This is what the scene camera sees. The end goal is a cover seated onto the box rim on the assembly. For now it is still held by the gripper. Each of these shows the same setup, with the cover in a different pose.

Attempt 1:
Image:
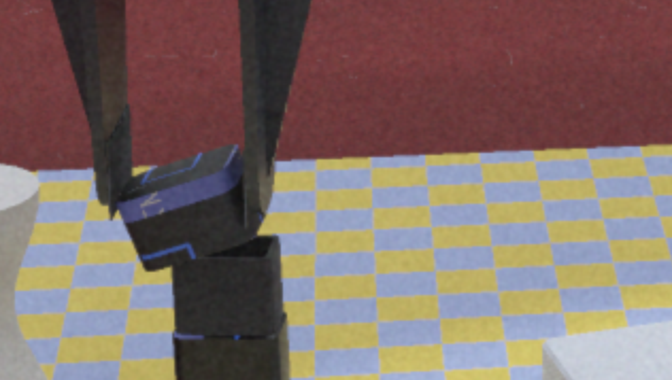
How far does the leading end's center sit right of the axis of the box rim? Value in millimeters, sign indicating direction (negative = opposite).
-4.1

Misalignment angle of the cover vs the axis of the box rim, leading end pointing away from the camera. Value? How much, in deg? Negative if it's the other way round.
-5

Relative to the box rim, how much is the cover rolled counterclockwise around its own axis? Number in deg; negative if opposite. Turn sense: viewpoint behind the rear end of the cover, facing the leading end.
0

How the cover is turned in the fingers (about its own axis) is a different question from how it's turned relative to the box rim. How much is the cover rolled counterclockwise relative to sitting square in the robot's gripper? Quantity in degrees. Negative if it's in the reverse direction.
0

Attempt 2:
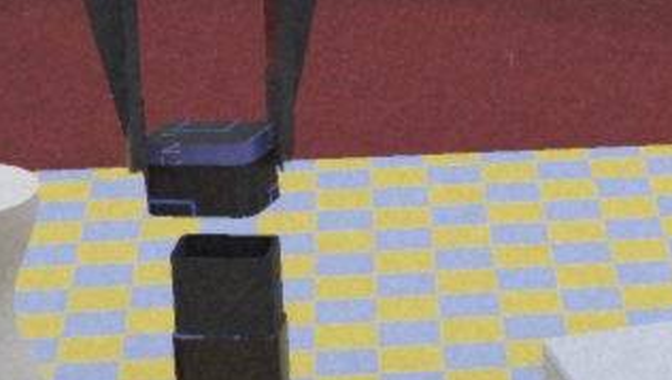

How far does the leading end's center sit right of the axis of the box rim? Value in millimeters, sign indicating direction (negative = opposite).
-1.8

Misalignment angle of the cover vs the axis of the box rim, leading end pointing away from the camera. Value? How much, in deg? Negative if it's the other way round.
-5

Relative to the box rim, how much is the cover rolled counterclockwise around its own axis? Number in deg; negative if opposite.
-12

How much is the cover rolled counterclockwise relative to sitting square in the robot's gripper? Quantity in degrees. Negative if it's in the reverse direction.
-30

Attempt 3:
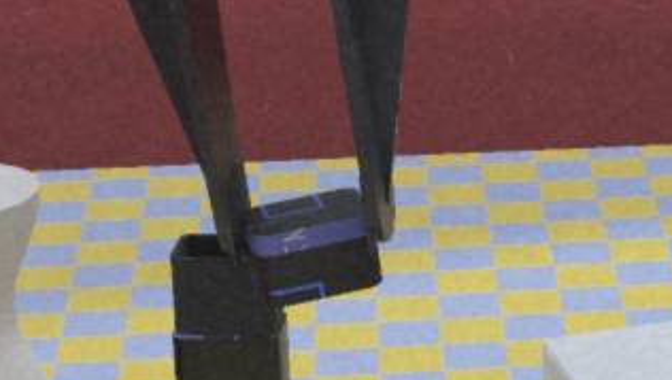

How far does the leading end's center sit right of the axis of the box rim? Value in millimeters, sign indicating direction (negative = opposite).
+20.0

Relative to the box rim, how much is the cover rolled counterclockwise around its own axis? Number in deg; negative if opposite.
+21

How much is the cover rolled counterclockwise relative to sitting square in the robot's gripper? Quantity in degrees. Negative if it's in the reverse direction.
+21

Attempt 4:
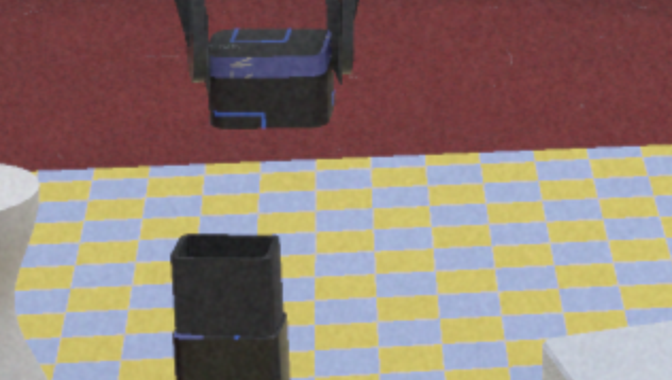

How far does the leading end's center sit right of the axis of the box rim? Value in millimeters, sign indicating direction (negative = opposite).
+12.4

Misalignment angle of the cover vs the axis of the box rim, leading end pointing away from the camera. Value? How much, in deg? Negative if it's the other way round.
+1

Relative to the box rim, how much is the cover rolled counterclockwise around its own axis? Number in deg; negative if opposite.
+2

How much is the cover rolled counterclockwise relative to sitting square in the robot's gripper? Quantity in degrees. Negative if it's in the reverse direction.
-14

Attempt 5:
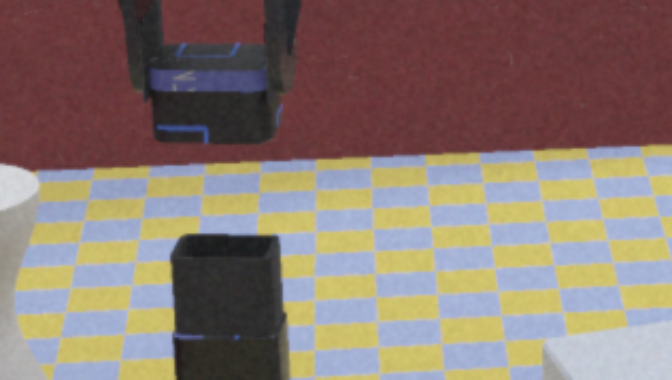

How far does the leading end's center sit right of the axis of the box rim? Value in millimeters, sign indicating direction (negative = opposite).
0.0

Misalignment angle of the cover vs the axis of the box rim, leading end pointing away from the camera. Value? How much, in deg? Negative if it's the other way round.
0

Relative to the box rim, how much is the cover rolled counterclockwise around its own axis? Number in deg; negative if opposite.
0

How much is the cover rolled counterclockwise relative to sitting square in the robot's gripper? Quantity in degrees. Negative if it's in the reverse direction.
0

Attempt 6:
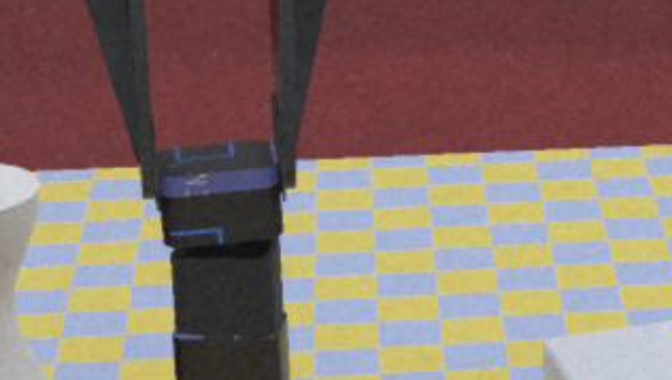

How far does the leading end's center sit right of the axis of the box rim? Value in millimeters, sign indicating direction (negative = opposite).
-0.4

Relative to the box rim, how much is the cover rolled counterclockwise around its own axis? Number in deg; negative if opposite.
+14

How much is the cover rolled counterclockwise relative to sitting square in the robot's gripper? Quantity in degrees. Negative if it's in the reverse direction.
-1

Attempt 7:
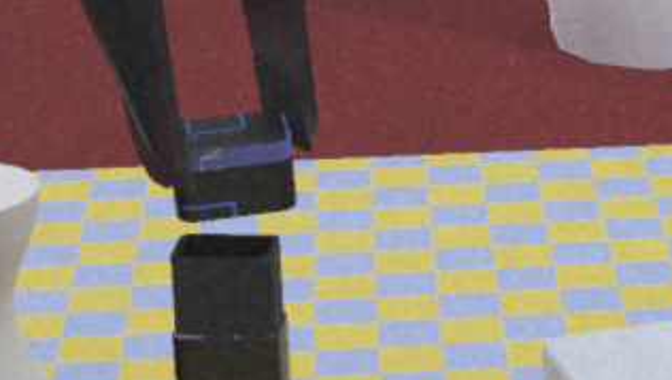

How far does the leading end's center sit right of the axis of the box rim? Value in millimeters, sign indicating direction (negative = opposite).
+2.8

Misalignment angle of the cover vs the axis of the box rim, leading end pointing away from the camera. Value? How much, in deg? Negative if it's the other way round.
+3

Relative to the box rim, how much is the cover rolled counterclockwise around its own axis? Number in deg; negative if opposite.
+15

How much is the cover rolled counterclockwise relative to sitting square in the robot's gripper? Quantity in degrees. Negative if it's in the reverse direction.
-23

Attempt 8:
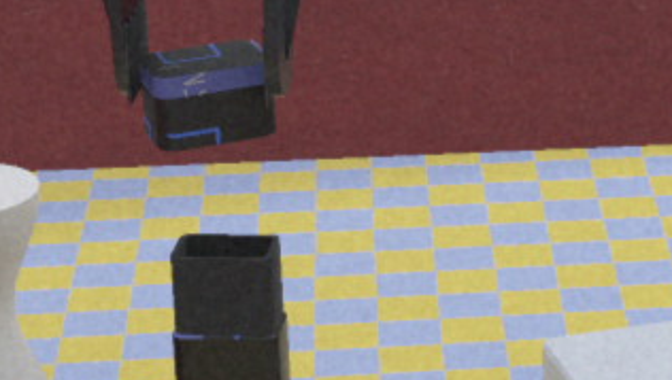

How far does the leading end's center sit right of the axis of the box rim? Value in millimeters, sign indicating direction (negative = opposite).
-1.6

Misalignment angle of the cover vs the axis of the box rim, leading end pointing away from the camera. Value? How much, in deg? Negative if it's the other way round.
0

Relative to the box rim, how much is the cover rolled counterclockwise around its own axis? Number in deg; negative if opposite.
+26

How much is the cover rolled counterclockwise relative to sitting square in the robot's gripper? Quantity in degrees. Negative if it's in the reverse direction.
+25
